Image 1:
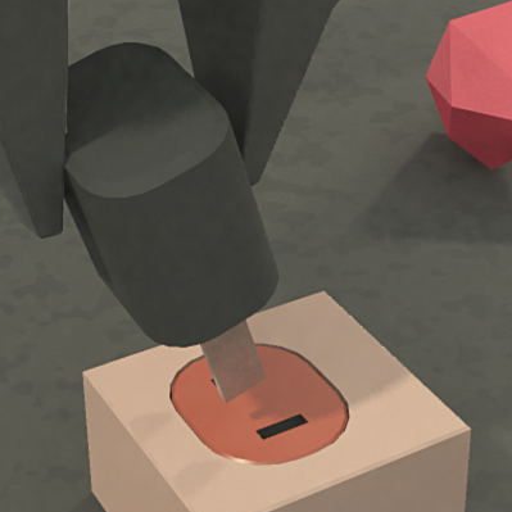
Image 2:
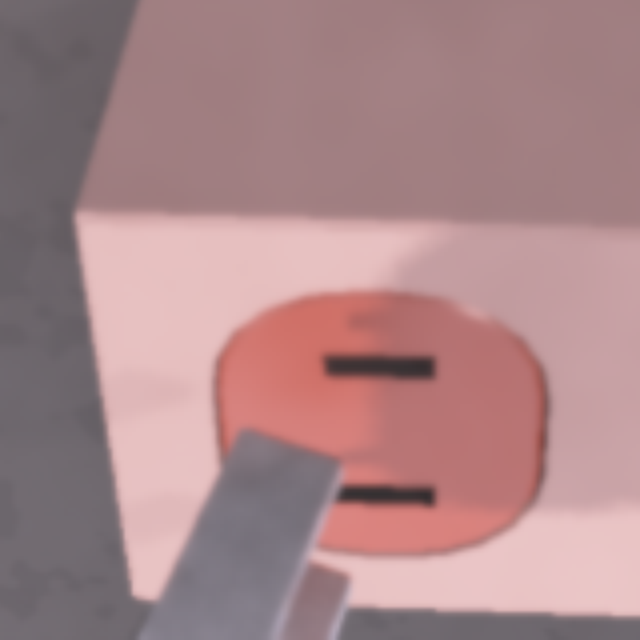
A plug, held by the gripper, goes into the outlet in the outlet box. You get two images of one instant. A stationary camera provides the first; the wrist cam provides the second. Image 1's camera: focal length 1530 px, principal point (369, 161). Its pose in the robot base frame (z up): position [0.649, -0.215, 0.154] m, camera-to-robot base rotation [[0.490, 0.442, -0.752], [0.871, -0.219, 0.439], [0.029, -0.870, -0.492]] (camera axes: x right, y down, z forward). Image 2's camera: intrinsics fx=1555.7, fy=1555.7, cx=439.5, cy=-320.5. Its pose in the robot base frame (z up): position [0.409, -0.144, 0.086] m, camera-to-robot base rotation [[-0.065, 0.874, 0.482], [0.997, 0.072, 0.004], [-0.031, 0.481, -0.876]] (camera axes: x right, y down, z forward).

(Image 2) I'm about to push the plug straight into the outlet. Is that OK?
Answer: Not yet. Swing the plug's rear end 17° right and 6° toward the camera, pivoting on its tip. Shift the plug 4.5 mm right and 2.2 mm away from the camera. Then guide it straight in.
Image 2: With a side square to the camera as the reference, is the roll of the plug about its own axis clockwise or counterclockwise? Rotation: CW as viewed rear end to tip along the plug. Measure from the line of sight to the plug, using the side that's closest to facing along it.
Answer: Counterclockwise
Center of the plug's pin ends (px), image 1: (221, 360)
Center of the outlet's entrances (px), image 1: (258, 400)
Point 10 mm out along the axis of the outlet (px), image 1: (258, 341)
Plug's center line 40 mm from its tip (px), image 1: (136, 144)
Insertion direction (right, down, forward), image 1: [-0.03, 0.87, 0.49]
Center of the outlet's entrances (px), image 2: (380, 432)
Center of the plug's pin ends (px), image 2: (300, 506)
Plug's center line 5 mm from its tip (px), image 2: (265, 589)
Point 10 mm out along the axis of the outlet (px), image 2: (369, 588)
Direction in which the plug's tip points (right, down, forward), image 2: [0.33, -0.52, 0.78]
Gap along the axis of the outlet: 6.8 mm
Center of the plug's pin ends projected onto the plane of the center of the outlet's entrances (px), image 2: (312, 404)
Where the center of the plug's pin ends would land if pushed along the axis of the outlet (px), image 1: (222, 400)
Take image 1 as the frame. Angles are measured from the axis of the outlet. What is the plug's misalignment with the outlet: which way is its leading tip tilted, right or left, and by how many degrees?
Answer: Right, 13 degrees
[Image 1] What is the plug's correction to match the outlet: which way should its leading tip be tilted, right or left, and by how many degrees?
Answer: Left, 13 degrees
